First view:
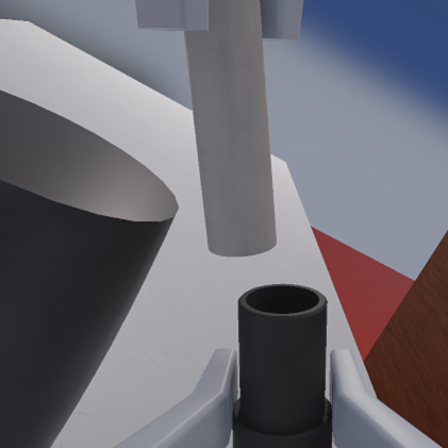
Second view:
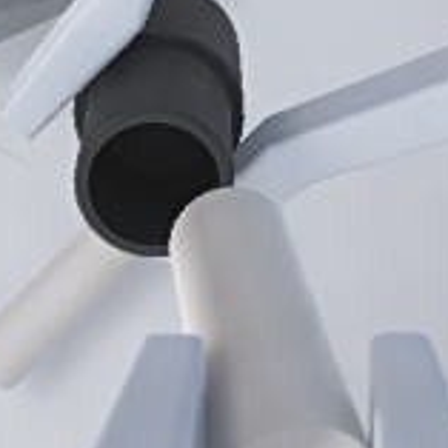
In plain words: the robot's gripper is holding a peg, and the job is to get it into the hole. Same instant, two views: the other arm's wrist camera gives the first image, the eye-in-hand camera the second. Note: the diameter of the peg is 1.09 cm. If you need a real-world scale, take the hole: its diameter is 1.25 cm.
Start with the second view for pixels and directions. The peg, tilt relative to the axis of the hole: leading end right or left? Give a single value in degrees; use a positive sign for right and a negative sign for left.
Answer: -4.9

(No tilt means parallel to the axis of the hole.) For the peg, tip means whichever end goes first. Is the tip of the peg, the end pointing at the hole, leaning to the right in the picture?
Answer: No

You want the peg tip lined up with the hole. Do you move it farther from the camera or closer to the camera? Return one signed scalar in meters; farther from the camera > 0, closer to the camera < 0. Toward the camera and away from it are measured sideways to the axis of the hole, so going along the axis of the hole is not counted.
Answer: -0.0015

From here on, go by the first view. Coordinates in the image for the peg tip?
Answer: (242, 244)

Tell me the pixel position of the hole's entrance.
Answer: (282, 299)

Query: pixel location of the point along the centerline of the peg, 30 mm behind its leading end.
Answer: (224, 44)

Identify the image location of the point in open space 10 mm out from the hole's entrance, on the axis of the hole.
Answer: (282, 242)

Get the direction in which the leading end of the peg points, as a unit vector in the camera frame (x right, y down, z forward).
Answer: [0.05, 0.93, 0.37]

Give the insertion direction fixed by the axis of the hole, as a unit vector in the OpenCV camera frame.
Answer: [-0.01, 0.95, 0.32]

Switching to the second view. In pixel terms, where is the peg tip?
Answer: (231, 244)

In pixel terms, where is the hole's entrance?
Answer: (154, 185)

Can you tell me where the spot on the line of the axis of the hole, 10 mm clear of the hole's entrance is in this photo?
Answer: (151, 224)

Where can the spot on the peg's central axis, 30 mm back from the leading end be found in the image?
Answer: (273, 401)

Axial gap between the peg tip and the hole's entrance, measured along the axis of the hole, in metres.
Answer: 0.0108 m

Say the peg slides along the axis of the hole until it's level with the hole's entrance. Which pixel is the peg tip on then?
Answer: (229, 200)

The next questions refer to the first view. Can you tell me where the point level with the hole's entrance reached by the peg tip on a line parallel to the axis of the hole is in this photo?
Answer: (243, 307)
